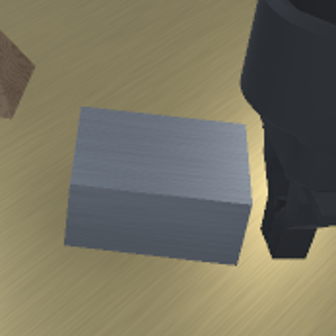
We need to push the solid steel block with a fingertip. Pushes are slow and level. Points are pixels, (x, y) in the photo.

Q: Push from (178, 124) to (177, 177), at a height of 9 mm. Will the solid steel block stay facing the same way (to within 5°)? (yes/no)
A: no
